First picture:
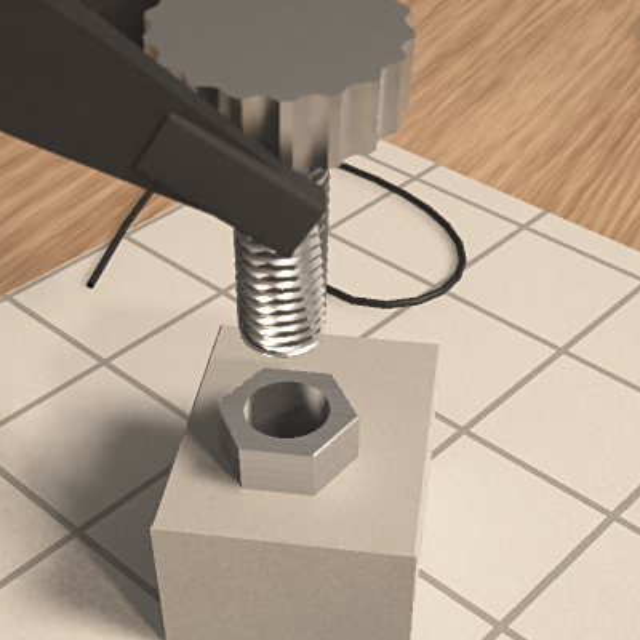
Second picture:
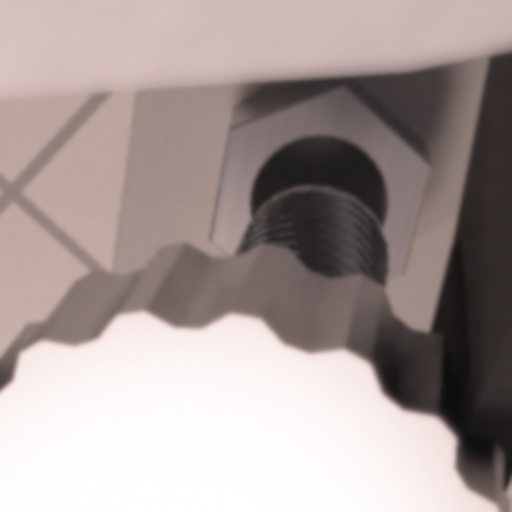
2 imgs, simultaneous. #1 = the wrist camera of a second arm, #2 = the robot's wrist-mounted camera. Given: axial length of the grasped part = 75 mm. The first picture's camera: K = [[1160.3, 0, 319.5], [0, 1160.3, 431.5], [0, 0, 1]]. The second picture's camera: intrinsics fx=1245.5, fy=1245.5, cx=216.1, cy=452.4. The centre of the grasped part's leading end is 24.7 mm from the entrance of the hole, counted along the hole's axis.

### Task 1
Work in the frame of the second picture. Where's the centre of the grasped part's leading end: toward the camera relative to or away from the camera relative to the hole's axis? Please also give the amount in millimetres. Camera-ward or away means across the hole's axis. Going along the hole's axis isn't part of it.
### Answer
toward, 0.8 mm

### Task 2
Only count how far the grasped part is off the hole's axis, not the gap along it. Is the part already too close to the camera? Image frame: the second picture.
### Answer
Yes

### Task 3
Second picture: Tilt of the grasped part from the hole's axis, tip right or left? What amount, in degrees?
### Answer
right, 7 deg

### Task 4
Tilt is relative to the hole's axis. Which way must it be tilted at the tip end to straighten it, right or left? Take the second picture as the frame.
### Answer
left

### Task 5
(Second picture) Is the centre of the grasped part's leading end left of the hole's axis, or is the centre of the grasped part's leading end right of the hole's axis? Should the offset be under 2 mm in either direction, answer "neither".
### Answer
neither

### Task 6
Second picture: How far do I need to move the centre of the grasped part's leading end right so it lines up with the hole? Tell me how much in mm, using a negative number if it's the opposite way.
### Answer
+0.8

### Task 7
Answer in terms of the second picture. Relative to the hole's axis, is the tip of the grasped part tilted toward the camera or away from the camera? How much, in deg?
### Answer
toward, 1 deg

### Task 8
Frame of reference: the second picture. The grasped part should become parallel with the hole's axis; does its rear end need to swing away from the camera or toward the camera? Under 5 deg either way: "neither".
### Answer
neither
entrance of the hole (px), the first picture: x=287, y=409
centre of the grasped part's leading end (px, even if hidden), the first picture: x=281, y=329
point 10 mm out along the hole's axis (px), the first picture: x=286, y=377
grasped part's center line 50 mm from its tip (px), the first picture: x=280, y=143
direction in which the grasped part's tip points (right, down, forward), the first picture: [-0.02, 0.65, 0.76]
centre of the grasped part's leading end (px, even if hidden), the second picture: x=315, y=255
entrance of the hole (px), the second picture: x=318, y=204
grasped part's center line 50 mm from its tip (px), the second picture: x=255, y=437
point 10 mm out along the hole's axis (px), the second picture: x=319, y=225
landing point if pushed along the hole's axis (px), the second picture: x=313, y=199
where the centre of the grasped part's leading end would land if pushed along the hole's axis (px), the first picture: x=284, y=411
